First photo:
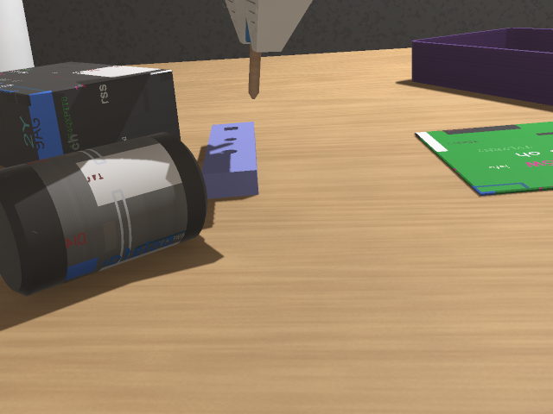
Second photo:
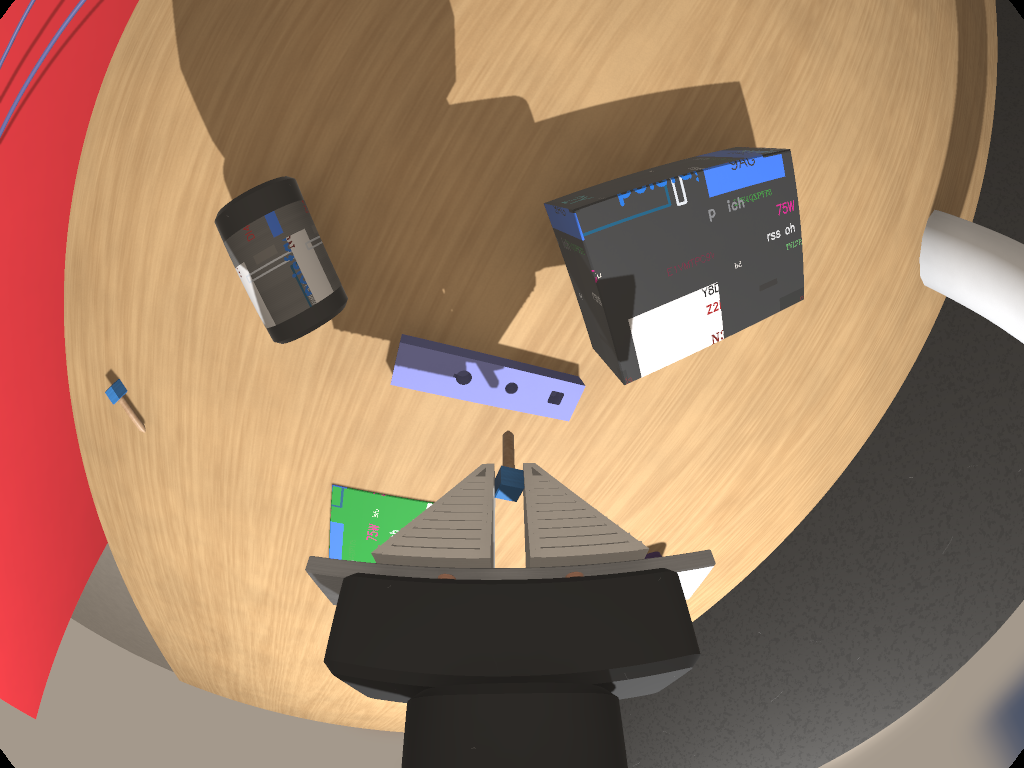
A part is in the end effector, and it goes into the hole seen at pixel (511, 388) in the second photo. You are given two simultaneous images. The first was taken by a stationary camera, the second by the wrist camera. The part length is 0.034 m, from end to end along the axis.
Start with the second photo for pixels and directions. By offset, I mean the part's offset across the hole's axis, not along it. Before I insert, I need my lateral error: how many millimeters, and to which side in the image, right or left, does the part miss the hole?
7.0 mm, left
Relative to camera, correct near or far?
Near
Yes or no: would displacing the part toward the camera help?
Yes
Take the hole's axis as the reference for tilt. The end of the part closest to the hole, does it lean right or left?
It leans right.
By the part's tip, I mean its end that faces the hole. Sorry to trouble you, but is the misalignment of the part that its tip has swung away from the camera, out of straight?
No
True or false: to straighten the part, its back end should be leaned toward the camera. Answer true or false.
true
